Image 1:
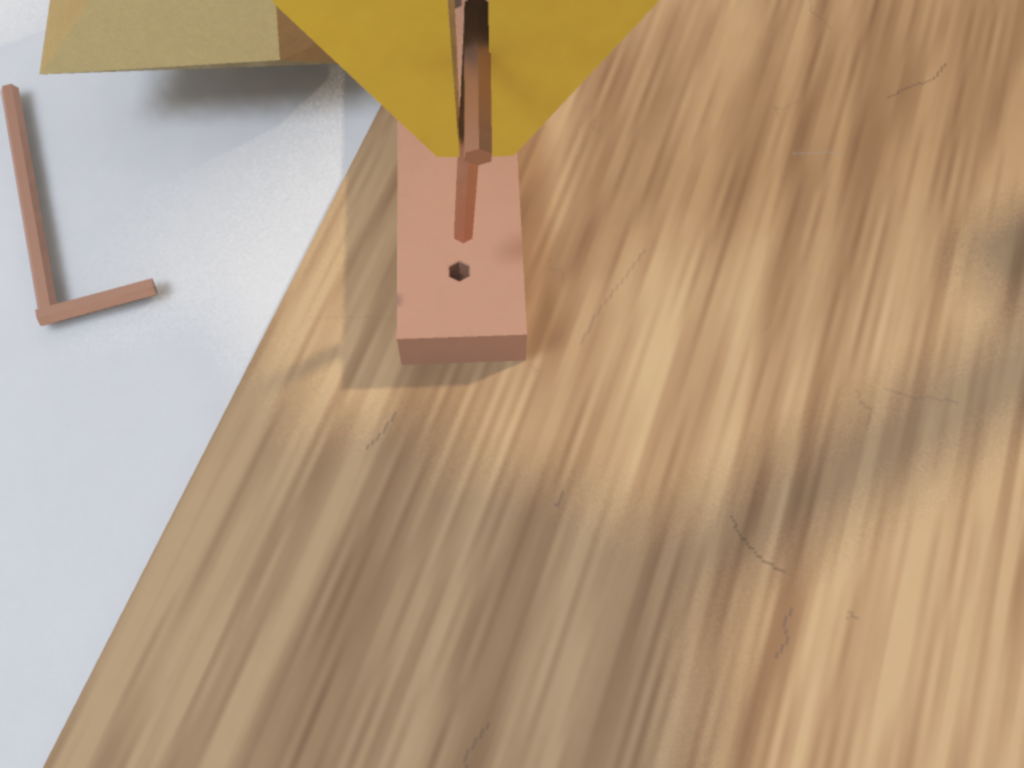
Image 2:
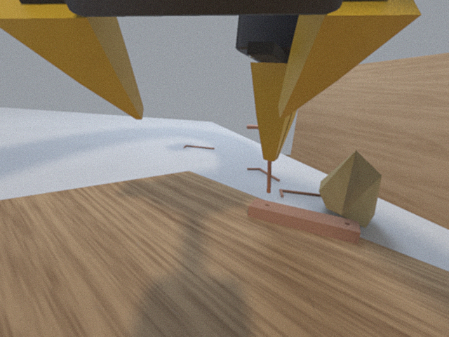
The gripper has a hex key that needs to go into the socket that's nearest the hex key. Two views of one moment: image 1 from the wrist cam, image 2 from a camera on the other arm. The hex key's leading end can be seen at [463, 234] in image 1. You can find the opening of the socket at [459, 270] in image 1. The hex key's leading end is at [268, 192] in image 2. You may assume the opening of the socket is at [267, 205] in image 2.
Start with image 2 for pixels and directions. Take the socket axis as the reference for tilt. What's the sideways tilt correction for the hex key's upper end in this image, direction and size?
Right, 6°
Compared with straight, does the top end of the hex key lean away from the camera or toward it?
toward
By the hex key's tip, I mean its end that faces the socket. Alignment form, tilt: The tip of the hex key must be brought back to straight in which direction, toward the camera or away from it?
The tip must be brought back 2° toward the camera.
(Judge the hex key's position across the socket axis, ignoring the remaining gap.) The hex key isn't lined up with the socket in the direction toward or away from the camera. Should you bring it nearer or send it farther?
Farther
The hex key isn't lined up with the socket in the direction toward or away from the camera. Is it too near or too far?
Too near
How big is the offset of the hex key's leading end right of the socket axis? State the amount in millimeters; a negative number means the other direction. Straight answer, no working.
0
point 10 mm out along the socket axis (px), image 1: [456, 236]
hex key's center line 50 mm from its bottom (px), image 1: [477, 17]
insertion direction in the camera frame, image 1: [0.00, 0.44, 0.90]
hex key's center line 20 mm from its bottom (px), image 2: [269, 167]
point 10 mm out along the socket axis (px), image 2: [269, 193]
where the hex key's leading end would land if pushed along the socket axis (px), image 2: [266, 205]
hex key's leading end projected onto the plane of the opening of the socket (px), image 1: [465, 271]
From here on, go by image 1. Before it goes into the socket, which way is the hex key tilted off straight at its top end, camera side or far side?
Camera side
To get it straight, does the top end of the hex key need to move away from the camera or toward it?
Away
